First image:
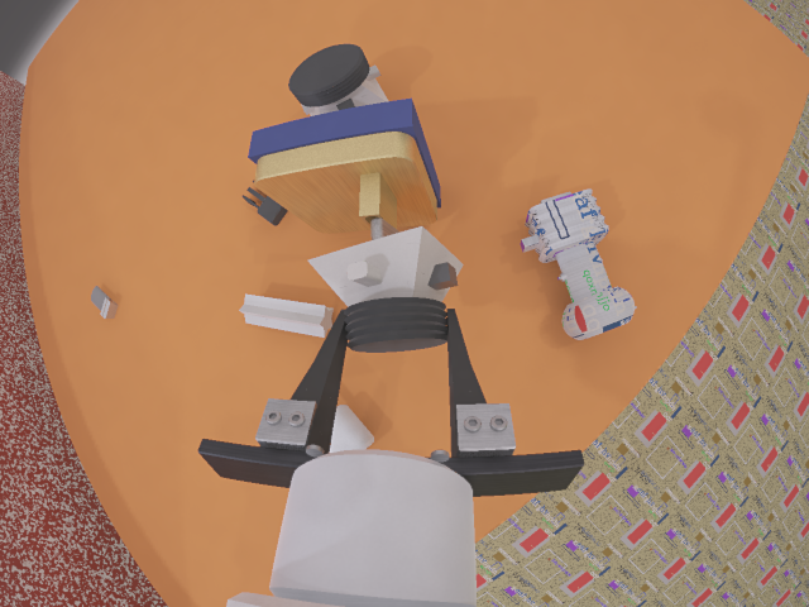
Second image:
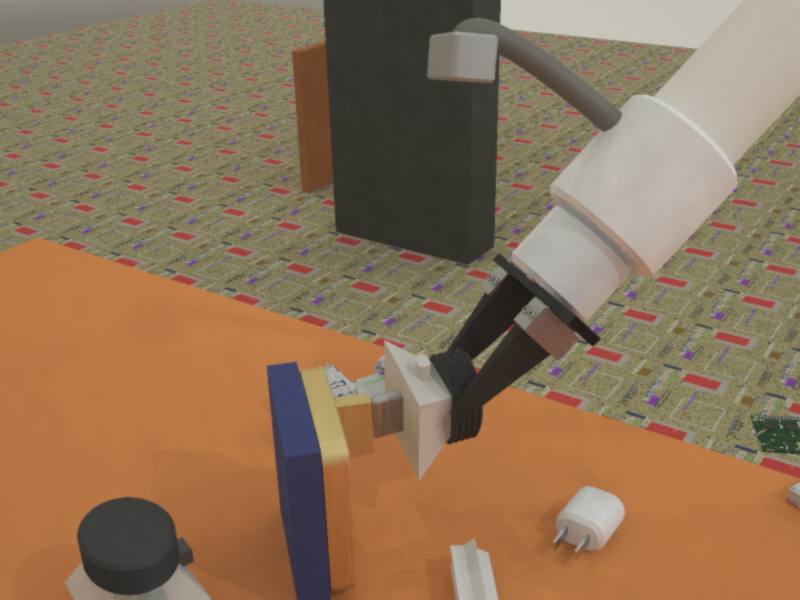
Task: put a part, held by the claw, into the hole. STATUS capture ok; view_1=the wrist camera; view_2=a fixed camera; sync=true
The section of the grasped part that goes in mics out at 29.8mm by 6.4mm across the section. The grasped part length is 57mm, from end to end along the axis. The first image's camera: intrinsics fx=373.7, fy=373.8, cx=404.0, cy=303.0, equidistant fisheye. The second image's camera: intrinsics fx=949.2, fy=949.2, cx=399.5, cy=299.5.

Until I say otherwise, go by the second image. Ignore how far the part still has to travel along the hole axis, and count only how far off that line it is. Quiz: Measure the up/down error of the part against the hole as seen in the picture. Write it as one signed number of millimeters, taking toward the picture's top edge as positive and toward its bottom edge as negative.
+3 mm
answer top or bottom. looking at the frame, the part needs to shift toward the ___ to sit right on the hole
bottom
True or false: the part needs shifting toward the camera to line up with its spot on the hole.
True
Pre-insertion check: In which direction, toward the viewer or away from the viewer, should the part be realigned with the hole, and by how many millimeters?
Toward the viewer, 4 mm
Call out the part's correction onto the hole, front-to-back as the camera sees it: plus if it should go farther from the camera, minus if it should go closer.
-4 mm
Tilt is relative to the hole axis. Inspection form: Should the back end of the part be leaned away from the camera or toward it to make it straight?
The back end should be leaned 3.7° toward the camera.
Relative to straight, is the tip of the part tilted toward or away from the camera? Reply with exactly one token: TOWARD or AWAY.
TOWARD
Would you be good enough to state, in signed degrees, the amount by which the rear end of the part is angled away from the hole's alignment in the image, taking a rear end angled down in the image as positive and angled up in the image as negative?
-6.5°
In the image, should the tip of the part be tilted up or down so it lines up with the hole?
up
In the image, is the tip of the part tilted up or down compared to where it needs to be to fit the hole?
down
